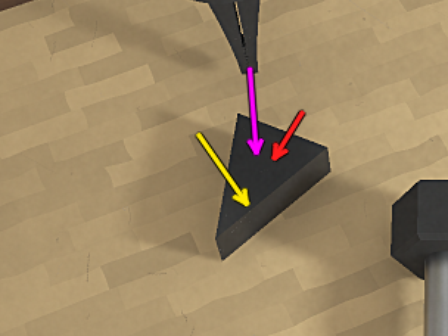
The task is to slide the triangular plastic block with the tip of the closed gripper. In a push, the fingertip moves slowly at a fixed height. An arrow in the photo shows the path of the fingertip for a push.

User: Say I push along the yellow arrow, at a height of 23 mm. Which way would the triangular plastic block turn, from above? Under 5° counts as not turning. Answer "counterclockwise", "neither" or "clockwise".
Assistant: counterclockwise
